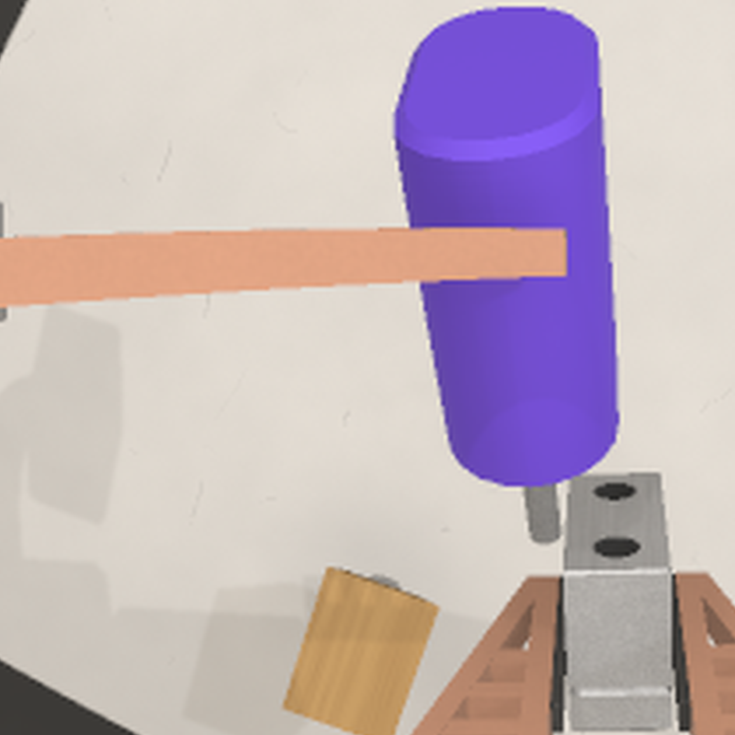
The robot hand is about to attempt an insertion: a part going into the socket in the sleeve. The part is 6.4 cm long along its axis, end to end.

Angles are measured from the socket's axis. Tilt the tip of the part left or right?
Left

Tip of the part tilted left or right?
Right

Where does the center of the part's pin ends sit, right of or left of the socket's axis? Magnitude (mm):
9.6 mm left

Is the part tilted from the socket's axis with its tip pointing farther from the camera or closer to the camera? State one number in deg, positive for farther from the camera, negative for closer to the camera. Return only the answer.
21

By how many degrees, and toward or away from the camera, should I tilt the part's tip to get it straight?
21 degrees, toward the camera.

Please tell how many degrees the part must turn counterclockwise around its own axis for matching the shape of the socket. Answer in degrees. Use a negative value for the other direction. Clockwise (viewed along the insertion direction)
0

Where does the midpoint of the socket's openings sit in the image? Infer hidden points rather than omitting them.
(615,517)

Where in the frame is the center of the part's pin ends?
(547,485)

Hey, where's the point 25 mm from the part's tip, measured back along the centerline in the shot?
(530,347)

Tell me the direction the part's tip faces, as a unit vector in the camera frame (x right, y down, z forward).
[0.04, 0.75, 0.66]

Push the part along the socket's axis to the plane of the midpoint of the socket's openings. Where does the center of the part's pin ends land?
(549,521)

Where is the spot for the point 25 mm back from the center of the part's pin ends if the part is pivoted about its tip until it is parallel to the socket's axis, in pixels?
(539,315)
